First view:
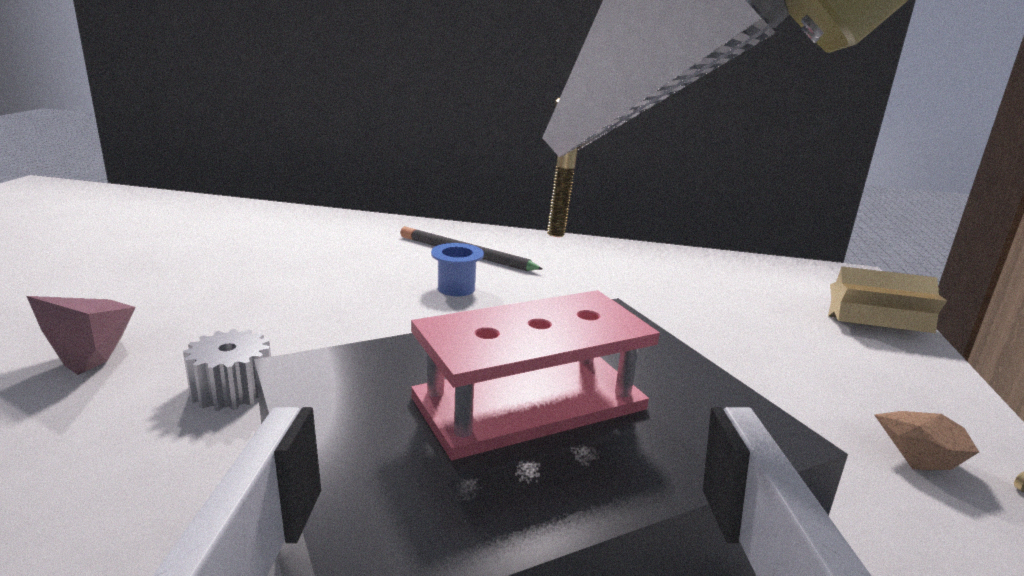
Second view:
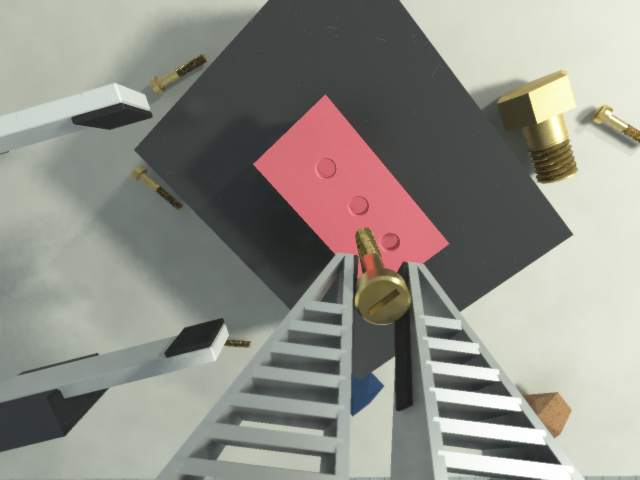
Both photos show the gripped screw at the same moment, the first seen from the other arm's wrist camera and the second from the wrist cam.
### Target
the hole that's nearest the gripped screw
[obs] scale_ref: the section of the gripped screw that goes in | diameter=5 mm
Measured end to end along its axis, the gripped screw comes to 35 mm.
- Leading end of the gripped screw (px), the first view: x=555, y=234
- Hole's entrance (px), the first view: x=539, y=323
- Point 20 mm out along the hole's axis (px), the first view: x=545, y=258
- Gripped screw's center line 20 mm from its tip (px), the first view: x=566, y=161
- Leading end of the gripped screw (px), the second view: x=364, y=235
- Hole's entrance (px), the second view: x=358, y=206
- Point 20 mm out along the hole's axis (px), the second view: x=360, y=221
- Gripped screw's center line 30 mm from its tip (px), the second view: x=379, y=288
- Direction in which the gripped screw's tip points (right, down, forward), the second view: [0.03, -0.33, 0.94]
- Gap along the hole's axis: 27.0 mm
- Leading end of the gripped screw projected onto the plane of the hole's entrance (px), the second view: x=360, y=213
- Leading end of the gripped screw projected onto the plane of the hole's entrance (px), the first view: x=548, y=323
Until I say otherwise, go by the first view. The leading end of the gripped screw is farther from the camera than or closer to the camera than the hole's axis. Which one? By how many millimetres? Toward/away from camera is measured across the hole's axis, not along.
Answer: Farther, 0.4 mm
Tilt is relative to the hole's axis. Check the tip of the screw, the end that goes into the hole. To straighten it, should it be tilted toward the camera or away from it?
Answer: Away from it
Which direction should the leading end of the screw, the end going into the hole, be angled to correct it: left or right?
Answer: right
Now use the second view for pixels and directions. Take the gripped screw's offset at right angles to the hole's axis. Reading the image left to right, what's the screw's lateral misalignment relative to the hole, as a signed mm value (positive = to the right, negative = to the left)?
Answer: +0.8 mm
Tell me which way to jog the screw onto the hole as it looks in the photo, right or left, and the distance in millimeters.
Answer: Left, 0.8 millimeters
